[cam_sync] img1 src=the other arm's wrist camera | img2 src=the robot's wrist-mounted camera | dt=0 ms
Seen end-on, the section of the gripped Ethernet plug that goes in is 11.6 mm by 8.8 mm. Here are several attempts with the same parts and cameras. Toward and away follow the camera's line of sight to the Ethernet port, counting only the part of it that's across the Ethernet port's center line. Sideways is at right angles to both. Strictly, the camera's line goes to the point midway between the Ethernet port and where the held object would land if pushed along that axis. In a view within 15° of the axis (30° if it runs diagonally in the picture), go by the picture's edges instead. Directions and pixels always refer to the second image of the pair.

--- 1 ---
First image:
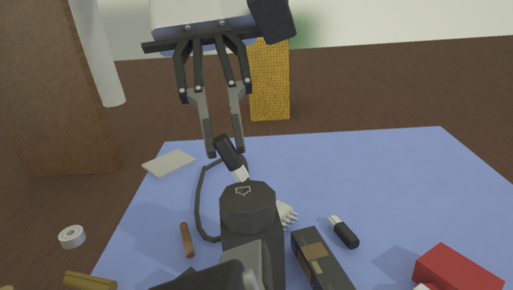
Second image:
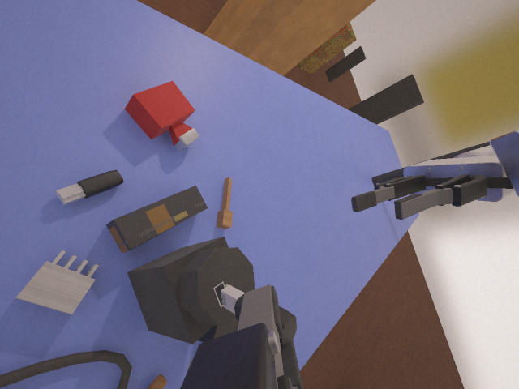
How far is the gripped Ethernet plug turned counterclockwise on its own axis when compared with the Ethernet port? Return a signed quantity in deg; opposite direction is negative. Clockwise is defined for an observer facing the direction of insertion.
1
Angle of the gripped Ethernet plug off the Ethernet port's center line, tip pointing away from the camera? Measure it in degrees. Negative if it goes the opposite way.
-10
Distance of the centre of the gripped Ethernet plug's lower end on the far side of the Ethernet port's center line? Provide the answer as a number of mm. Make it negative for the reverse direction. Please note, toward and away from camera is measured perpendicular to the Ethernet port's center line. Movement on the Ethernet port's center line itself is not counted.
-4.2
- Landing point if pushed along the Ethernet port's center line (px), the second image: (216, 295)

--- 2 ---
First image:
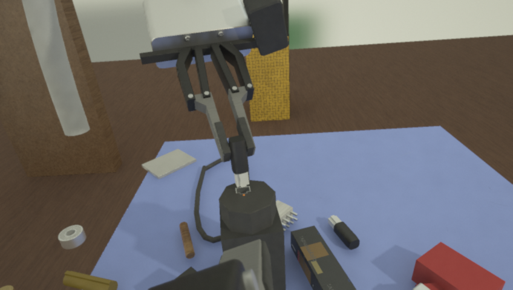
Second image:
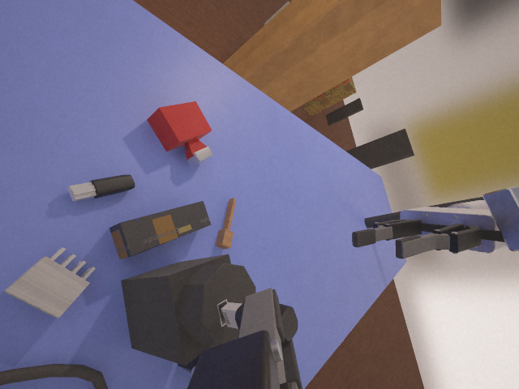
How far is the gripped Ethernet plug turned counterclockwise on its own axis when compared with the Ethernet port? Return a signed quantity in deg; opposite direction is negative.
11
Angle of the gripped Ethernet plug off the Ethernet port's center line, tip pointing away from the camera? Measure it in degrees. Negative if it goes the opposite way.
2
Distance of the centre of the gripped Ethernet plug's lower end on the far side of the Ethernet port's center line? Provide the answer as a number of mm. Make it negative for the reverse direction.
-1.6
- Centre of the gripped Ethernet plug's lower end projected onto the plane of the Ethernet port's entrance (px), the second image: (222, 313)

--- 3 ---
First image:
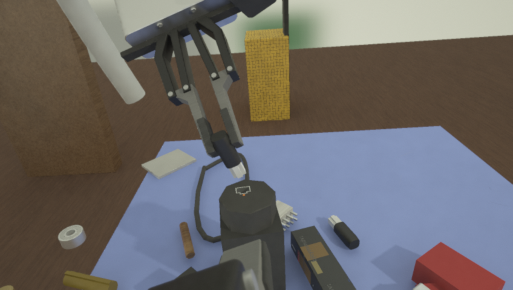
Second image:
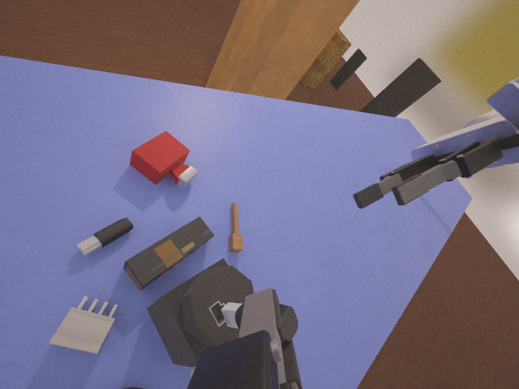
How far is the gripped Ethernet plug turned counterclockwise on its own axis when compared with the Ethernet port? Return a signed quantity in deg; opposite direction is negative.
1
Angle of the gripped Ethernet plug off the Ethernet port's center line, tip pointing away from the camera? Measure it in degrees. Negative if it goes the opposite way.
-14
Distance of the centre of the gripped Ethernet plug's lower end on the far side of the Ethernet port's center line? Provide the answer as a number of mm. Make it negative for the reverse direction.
-1.3
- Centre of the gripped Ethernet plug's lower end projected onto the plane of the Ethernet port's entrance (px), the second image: (217, 317)
